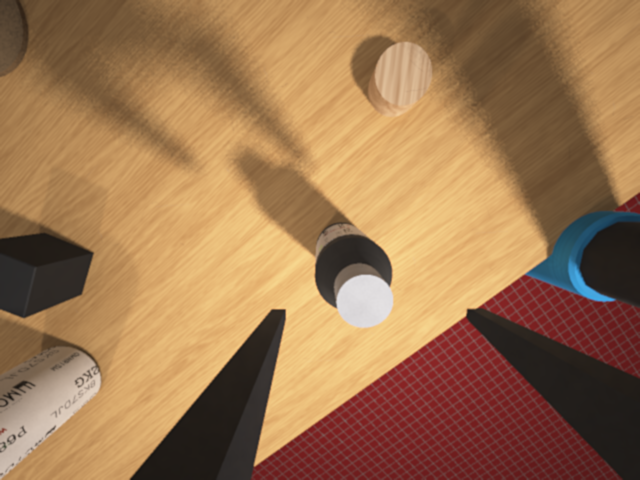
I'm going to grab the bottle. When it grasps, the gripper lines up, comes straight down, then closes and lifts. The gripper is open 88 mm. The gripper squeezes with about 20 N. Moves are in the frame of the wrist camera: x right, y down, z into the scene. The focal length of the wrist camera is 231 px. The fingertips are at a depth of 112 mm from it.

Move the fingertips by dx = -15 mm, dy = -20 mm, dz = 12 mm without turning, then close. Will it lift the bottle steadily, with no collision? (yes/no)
no

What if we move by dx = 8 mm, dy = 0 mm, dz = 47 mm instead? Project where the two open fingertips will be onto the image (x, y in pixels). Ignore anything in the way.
(306, 291) and (434, 291)

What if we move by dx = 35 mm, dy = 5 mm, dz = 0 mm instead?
(357, 324) and (537, 323)

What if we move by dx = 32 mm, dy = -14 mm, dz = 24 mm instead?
(346, 276) and (494, 275)

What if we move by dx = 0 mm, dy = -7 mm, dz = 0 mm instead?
(285, 299) and (466, 298)
